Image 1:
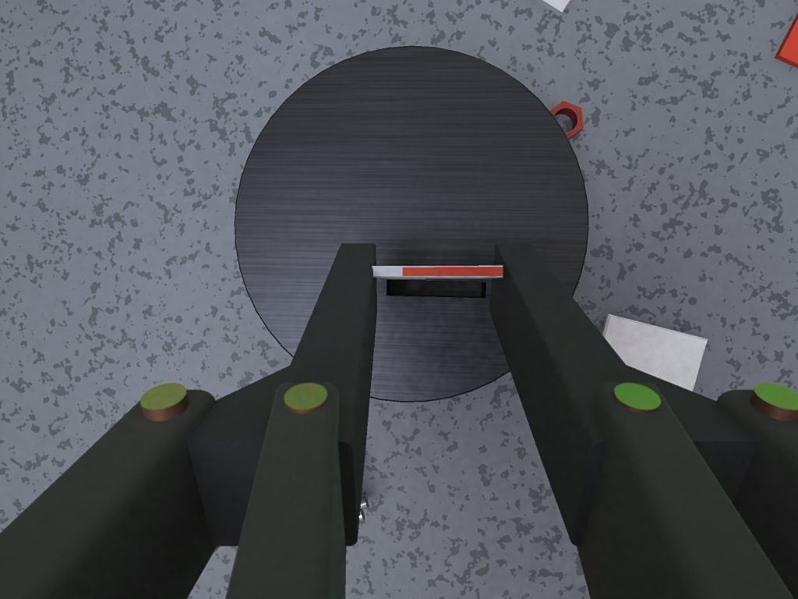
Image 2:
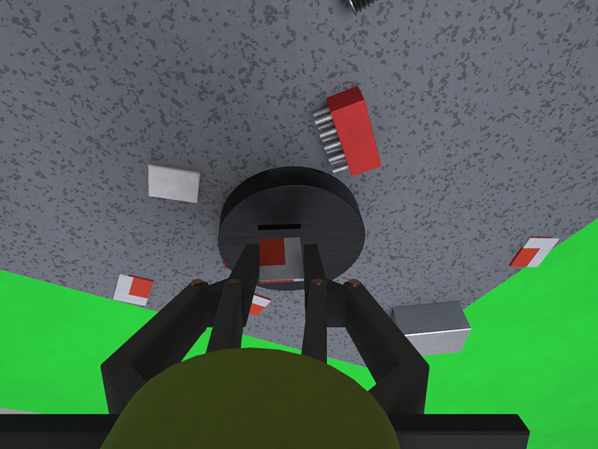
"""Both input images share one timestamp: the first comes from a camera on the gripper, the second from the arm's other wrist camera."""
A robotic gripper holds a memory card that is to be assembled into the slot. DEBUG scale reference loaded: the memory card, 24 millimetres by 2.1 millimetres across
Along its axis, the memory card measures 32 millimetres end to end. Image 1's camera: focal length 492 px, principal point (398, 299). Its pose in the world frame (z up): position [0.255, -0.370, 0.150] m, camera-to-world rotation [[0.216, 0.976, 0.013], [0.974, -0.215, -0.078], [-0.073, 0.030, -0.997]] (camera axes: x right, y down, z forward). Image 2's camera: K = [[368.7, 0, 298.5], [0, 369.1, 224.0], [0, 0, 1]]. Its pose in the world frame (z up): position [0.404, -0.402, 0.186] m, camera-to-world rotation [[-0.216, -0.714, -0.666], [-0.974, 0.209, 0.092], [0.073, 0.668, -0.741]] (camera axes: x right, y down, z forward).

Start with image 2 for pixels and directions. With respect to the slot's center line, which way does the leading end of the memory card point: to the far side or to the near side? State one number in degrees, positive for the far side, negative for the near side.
0
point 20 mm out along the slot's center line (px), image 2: (280, 250)
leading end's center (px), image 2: (279, 239)
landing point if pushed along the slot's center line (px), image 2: (279, 231)
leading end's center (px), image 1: (436, 275)
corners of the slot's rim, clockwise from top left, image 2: (257, 225), (301, 223), (300, 228), (258, 230)

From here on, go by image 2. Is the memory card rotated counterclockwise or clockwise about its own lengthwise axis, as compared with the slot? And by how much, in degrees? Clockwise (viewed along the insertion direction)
1° counterclockwise
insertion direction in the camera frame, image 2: [-0.07, -0.67, 0.74]
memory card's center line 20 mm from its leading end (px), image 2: (281, 264)
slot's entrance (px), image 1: (435, 288)
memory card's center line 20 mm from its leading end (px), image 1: (436, 273)
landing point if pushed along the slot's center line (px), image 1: (436, 275)
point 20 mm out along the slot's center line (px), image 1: (436, 289)

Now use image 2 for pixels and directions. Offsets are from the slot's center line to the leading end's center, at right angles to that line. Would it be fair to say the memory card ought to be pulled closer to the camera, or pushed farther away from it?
pulled
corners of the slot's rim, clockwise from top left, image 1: (386, 279), (486, 281), (485, 298), (386, 295)
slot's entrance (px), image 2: (279, 226)
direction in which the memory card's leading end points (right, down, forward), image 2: [-0.07, -0.67, 0.74]

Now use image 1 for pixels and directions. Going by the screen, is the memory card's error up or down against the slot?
The error is up on the screen.
